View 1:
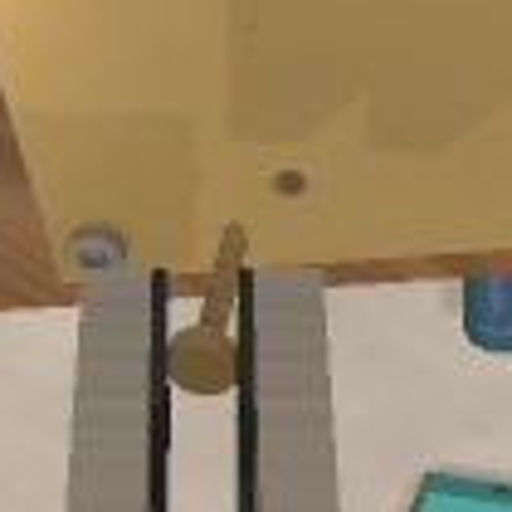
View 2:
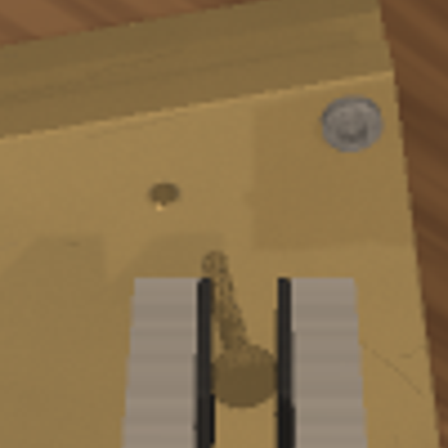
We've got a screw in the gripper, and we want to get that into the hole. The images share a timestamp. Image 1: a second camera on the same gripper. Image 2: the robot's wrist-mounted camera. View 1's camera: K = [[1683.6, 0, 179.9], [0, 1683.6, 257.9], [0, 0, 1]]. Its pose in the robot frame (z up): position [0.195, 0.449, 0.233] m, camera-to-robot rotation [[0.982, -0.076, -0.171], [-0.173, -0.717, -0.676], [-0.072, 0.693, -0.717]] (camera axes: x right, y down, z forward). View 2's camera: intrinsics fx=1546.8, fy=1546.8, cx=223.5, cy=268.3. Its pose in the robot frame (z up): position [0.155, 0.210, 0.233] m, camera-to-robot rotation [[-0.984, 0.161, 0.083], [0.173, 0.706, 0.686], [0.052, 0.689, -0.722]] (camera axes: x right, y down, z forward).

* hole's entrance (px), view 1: (289, 186)
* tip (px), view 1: (237, 231)
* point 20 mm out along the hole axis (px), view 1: (284, 318)
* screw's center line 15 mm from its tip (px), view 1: (210, 334)
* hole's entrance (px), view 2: (164, 196)
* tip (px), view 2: (212, 259)
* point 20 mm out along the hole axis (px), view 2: (168, 316)
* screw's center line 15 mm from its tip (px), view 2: (237, 352)
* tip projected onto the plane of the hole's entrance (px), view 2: (209, 205)
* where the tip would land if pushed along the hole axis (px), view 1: (241, 172)

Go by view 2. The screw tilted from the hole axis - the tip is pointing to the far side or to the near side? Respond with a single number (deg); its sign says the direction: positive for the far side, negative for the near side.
0

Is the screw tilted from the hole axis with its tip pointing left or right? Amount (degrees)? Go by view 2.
left, 8 degrees

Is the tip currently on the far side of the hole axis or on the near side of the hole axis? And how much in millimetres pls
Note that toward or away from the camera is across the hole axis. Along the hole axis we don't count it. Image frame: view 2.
far side, 2 mm
